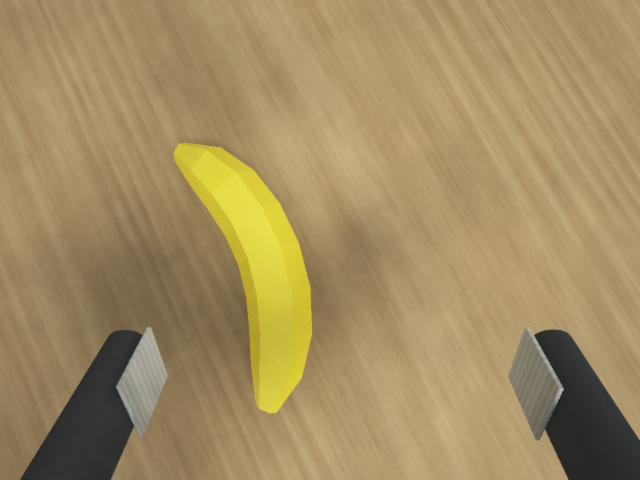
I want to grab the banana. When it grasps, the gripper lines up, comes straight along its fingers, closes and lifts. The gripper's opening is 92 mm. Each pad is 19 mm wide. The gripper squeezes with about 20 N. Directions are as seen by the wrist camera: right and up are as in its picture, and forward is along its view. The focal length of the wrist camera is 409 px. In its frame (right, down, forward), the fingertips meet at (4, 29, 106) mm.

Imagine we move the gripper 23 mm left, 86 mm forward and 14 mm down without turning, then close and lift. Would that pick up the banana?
Yes

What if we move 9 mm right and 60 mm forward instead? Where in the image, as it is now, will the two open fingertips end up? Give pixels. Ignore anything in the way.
(239, 311) and (466, 311)

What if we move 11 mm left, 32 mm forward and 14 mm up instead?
(165, 284) and (437, 282)
